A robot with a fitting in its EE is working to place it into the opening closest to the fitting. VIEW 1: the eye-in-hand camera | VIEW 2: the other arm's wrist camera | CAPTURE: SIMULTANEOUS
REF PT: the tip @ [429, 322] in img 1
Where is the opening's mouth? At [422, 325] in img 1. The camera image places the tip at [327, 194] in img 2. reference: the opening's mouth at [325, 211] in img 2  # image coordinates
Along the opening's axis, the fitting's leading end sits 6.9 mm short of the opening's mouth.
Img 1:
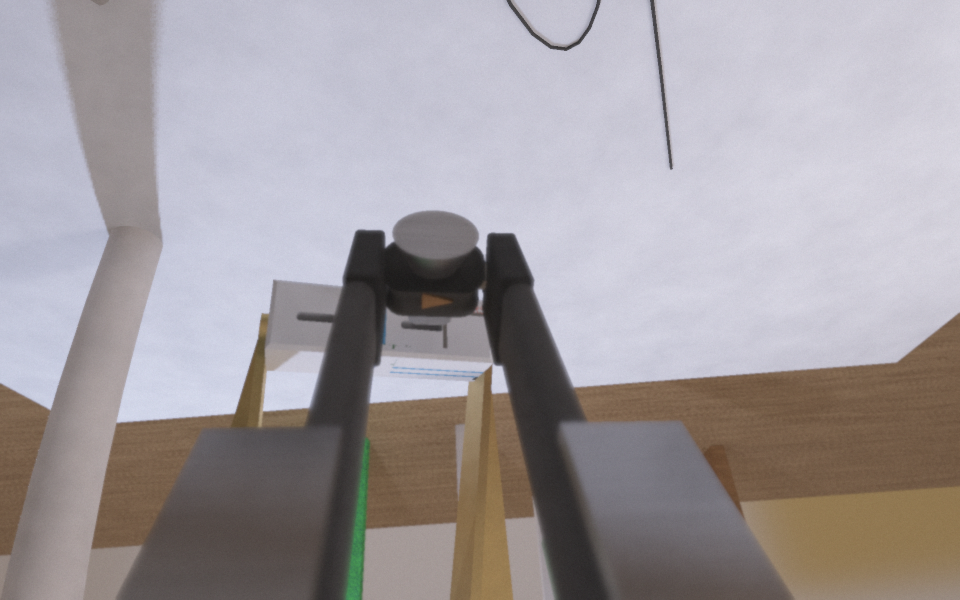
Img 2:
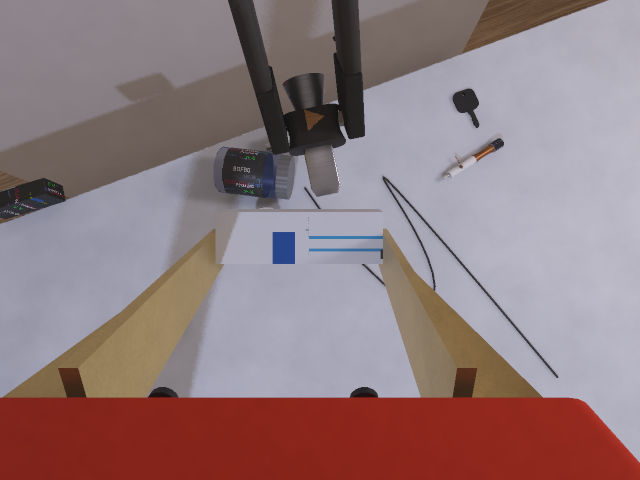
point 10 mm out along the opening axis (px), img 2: [325, 188]
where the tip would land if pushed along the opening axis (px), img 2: [327, 210]
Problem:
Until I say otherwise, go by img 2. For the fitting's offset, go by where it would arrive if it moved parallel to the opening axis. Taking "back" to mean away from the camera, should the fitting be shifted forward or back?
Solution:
back
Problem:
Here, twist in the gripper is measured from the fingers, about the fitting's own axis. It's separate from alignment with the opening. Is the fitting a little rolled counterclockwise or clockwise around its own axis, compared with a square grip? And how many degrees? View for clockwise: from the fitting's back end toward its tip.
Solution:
clockwise, 1.3°
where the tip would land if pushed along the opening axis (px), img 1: [424, 330]
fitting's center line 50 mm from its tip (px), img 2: [304, 83]
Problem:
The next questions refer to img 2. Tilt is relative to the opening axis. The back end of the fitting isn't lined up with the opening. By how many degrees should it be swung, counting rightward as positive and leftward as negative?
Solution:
+11.7°
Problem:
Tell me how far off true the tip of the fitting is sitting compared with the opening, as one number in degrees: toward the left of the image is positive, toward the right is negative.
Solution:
-11.7°
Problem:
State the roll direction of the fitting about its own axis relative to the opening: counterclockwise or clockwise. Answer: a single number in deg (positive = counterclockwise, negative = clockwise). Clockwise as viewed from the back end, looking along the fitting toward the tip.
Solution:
-1.3
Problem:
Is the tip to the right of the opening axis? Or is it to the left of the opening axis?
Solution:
right
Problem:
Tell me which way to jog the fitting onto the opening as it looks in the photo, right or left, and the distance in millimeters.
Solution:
Left, 1 millimeter
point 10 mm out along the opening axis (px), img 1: [429, 313]
